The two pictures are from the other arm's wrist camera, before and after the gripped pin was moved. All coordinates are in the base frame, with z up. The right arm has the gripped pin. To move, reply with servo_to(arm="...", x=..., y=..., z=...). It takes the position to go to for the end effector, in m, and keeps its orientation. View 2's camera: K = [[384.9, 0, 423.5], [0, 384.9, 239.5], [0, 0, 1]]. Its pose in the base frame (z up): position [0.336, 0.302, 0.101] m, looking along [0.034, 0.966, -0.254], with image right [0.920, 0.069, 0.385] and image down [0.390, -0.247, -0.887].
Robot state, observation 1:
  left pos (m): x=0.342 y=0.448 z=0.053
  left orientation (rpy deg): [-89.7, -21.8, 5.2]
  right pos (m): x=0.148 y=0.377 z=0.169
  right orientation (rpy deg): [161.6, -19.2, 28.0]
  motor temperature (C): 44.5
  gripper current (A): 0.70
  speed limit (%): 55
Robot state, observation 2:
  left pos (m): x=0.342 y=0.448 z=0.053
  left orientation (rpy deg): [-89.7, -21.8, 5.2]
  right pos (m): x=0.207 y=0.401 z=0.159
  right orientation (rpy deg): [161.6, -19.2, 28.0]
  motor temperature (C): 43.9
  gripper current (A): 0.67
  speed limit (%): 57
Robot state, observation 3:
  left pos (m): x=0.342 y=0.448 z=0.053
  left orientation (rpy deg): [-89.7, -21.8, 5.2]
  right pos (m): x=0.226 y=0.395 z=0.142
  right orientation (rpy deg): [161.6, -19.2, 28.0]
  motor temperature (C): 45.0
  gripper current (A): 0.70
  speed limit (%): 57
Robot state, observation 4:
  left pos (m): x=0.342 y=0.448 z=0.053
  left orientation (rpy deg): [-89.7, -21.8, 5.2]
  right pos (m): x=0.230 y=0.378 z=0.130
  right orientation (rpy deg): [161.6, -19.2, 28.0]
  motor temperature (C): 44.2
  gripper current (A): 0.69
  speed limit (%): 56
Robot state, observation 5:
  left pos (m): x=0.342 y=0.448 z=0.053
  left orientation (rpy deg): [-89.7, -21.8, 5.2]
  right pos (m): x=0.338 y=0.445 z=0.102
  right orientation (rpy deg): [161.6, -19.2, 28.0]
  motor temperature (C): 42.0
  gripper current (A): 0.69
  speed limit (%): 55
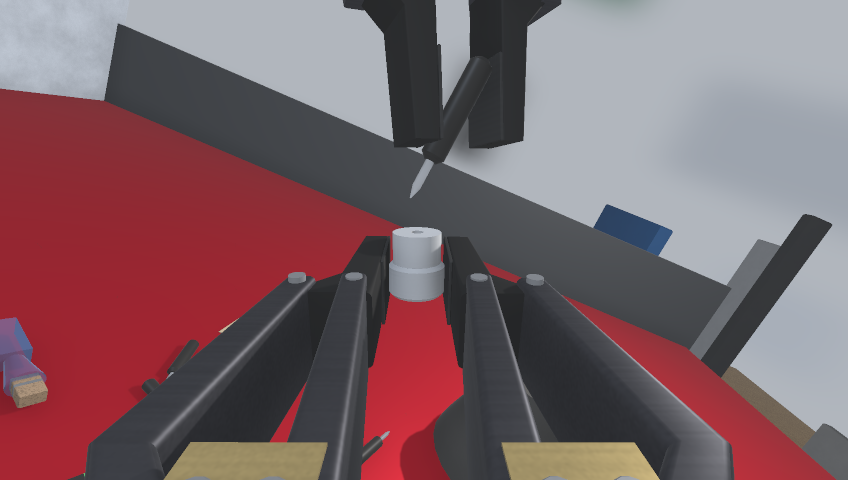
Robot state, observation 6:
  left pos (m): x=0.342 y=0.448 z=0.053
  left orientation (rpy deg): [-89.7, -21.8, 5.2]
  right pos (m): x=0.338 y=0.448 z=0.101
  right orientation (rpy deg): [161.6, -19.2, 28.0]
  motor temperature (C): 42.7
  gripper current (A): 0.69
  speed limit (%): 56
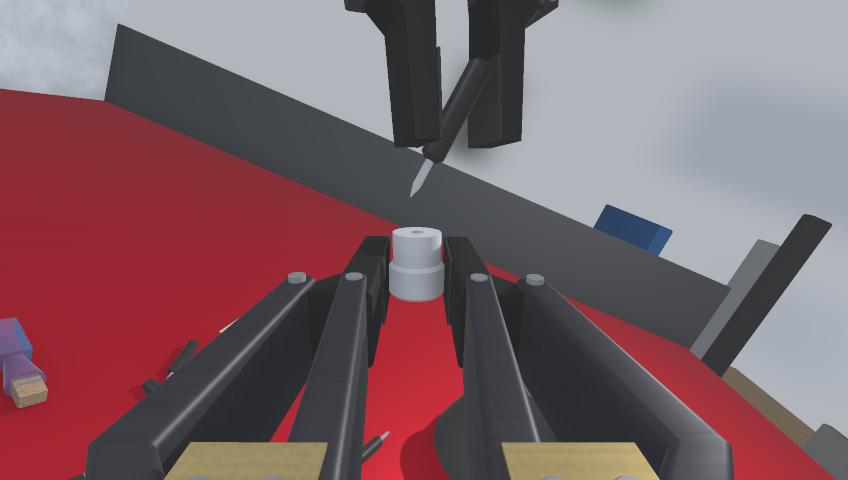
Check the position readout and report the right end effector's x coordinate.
0.338 m
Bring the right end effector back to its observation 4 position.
servo_to(arm="right", x=0.230, y=0.378, z=0.130)
